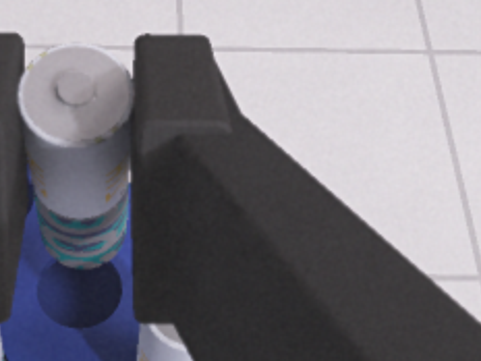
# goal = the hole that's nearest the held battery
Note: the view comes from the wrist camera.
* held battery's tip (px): (83, 228)
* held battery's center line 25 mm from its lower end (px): (80, 170)
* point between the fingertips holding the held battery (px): (79, 123)
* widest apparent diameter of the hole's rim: 86 px
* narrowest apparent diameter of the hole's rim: 78 px
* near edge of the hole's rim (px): (80, 328)
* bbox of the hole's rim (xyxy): [36, 250, 122, 328]
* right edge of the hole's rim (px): (122, 287)
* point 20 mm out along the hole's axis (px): (78, 234)
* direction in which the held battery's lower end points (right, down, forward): [-0.02, 0.43, 0.90]
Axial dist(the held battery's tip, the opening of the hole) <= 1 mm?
no
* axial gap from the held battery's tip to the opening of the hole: 20.7 mm
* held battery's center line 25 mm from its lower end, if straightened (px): (82, 143)
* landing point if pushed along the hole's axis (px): (84, 283)
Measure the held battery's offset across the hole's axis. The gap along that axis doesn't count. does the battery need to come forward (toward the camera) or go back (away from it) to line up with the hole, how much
forward, 0.9 mm
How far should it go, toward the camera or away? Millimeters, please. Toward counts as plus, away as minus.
+0.9 mm
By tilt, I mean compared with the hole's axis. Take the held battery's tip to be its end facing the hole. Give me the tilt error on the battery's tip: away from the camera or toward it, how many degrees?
Away from the camera, 10.2°
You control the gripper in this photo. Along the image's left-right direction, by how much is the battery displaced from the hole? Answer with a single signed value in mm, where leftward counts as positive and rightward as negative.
-0.9 mm
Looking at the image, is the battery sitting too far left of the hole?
No
